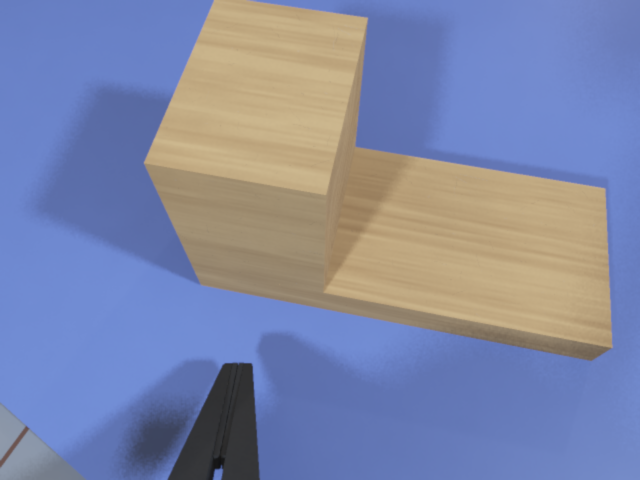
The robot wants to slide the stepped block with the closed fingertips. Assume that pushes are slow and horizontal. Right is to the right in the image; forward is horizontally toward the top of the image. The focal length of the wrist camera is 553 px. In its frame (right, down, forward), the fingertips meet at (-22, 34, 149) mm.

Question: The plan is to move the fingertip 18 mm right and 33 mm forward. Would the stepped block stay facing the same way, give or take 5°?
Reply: Yes.

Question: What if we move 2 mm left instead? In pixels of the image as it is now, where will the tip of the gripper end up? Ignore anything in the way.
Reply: (231, 367)

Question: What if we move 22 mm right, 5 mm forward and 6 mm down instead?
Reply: (321, 357)

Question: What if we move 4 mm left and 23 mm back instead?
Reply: (216, 459)
